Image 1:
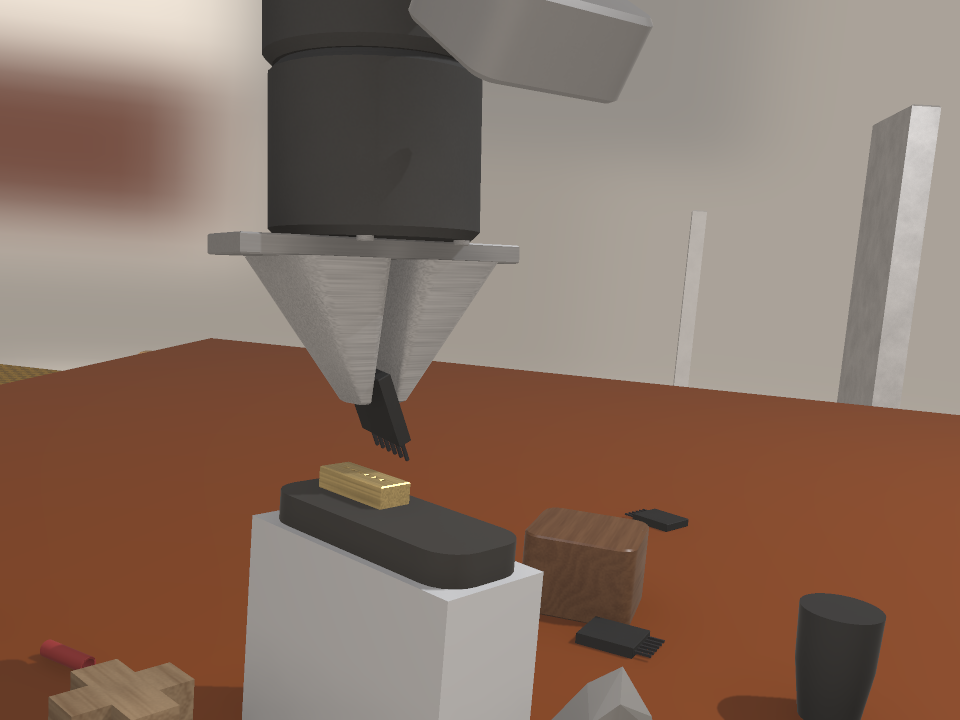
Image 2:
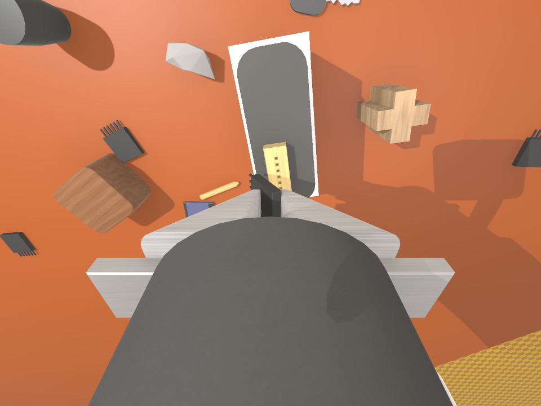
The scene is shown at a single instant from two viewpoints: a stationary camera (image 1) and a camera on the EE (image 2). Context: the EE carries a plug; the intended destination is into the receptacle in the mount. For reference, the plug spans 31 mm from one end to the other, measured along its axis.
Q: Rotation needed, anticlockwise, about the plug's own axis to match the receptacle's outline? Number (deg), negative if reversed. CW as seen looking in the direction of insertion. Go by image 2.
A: 9
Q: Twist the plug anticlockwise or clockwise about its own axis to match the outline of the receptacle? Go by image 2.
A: anticlockwise
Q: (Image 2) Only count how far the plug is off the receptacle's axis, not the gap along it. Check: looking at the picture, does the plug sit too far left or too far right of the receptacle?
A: Too far left
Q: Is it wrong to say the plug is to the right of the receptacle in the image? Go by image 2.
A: Yes
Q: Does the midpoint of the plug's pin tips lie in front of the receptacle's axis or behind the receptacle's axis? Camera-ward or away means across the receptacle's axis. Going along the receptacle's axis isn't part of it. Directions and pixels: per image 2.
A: behind
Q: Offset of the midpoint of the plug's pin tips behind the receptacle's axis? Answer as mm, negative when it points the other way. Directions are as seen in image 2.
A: 8.9
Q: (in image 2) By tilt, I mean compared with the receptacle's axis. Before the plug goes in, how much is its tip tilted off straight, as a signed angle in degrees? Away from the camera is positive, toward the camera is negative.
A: +7°
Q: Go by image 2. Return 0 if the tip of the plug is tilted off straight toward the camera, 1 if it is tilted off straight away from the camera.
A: 1
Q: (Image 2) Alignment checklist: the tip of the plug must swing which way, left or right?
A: right
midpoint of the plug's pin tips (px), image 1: (392, 452)
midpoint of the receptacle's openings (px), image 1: (364, 473)
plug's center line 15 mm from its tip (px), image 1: (379, 413)
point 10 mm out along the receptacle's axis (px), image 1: (366, 442)
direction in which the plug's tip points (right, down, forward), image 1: [0.23, 0.87, 0.44]
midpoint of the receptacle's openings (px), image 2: (278, 174)
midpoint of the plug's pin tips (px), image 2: (250, 189)
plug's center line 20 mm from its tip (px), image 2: (266, 204)
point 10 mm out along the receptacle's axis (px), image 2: (278, 182)
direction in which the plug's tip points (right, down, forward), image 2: [-0.43, -0.39, 0.81]
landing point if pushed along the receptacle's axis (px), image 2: (251, 186)
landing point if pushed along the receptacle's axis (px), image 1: (391, 463)
